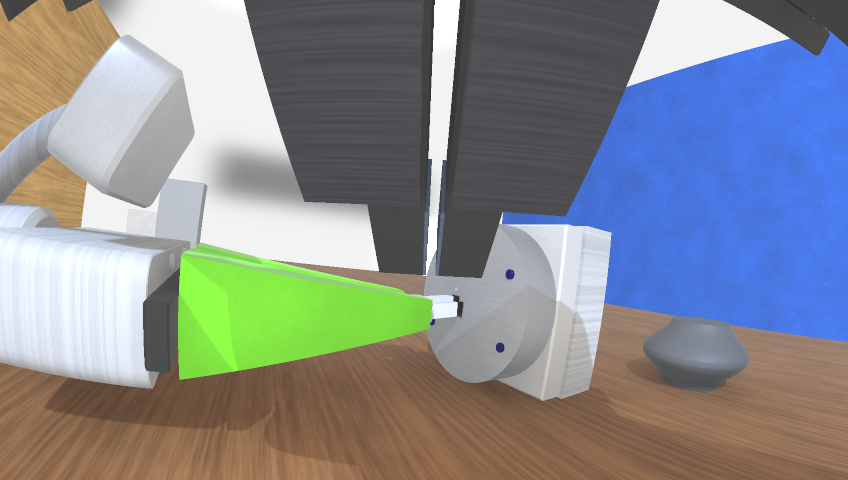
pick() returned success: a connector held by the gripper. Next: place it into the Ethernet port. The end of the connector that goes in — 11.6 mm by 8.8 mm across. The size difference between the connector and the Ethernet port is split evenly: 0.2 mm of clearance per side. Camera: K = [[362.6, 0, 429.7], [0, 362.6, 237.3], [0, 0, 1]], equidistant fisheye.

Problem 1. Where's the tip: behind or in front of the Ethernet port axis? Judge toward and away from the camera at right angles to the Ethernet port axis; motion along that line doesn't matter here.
behind
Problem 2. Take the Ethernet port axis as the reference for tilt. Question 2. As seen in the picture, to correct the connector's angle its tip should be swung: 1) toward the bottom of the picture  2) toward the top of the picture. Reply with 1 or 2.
1
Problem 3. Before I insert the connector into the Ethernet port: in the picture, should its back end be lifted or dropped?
Lifted
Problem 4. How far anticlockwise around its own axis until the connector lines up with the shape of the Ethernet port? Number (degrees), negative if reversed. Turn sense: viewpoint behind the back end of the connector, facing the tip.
0
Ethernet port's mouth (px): (454, 307)
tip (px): (449, 307)
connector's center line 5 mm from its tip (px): (441, 307)
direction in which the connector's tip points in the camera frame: [0.82, 0.05, 0.57]
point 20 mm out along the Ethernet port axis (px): (418, 306)
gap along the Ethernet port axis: 2.0 mm
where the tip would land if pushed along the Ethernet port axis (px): (453, 307)
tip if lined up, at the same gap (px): (451, 307)
